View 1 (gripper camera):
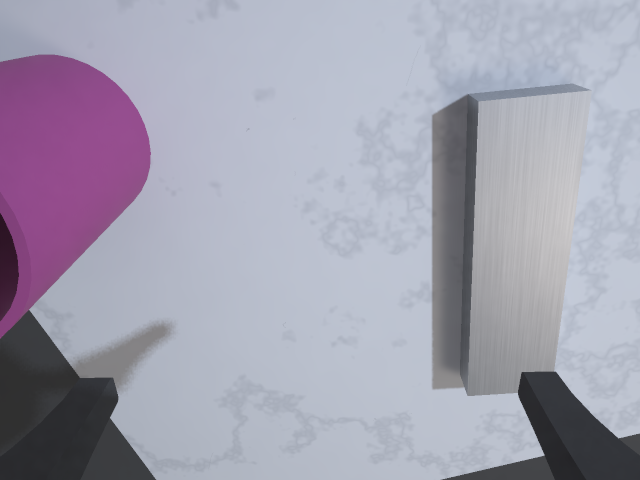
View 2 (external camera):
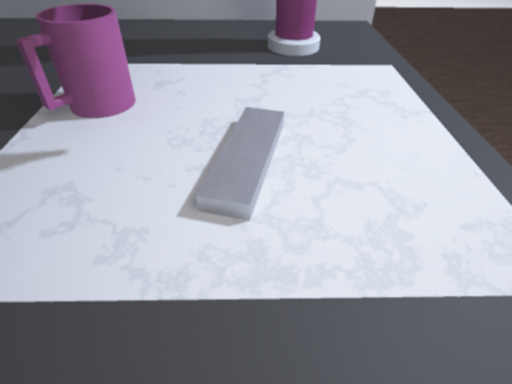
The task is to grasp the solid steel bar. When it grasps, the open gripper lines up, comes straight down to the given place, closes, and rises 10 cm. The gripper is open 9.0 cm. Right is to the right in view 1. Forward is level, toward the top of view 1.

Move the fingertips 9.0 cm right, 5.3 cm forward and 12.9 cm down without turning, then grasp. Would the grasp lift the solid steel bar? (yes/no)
no

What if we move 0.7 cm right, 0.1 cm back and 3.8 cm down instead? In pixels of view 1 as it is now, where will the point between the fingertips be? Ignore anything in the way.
[342, 296]

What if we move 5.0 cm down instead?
[319, 273]

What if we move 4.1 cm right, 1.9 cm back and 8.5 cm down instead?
[424, 272]

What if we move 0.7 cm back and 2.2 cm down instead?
[317, 349]
